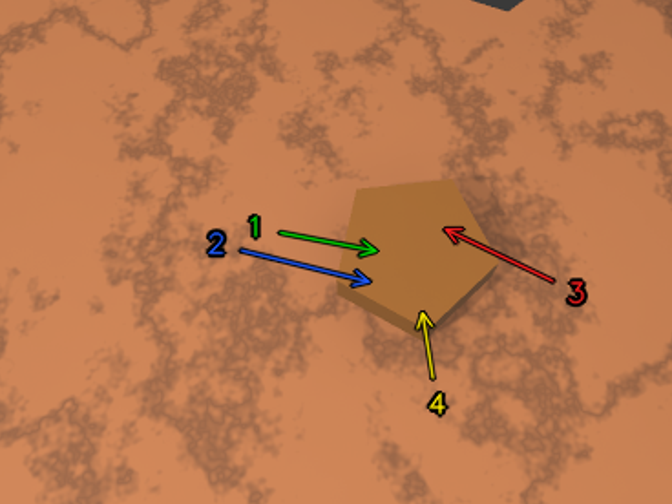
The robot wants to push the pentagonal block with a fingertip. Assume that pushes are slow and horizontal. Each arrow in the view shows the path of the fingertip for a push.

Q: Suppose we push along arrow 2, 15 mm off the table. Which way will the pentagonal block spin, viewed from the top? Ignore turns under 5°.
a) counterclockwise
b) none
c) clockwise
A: a
